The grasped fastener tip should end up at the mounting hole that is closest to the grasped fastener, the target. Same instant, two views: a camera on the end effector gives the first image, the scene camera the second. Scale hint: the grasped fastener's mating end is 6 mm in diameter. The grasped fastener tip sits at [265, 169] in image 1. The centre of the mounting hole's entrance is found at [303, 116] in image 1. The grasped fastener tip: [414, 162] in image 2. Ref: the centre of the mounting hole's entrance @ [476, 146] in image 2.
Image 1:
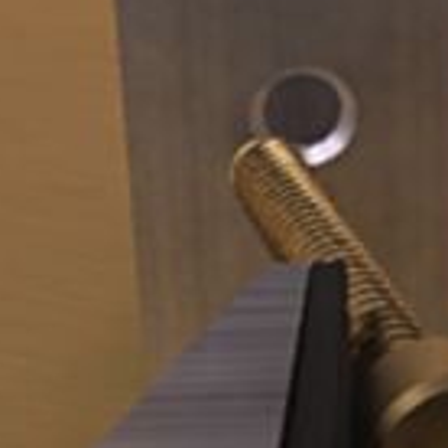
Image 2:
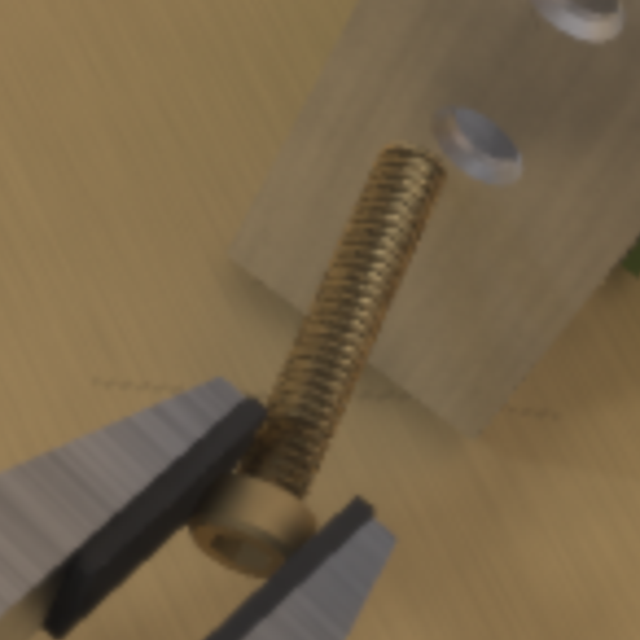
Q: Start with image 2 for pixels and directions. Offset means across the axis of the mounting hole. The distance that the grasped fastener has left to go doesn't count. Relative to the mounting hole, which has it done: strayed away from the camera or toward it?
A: away
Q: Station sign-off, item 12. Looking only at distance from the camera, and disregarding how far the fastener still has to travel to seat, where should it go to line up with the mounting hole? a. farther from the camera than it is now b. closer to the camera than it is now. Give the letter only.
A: b
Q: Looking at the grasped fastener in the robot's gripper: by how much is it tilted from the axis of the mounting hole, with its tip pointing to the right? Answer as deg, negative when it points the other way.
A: -15
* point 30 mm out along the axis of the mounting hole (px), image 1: [322, 316]
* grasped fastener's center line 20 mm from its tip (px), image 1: [345, 295]
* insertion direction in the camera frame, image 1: [-0.13, -0.29, 0.95]
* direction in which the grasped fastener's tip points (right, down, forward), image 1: [-0.38, -0.28, 0.88]
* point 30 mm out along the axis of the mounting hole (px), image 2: [256, 405]
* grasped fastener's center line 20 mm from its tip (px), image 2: [323, 365]
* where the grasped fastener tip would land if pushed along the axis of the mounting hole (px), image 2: [433, 140]
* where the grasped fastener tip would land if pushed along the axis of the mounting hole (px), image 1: [264, 155]
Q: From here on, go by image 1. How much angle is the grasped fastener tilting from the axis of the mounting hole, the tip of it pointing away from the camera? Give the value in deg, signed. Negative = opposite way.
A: -1
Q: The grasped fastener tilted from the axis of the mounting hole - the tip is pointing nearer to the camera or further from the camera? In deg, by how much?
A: 1 degree nearer
